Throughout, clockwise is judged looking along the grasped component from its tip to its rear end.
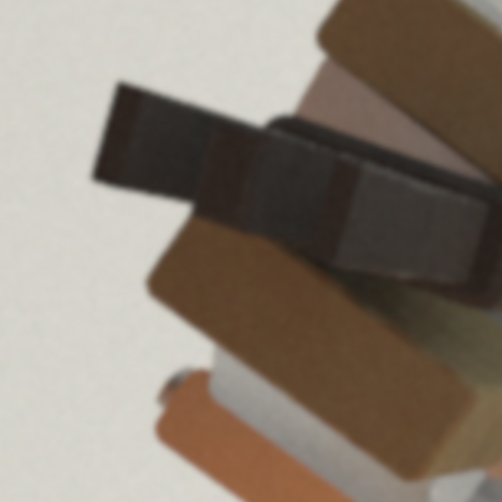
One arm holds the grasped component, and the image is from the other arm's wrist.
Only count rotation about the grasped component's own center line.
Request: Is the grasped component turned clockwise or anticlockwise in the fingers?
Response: anticlockwise

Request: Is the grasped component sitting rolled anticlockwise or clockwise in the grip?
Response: anticlockwise
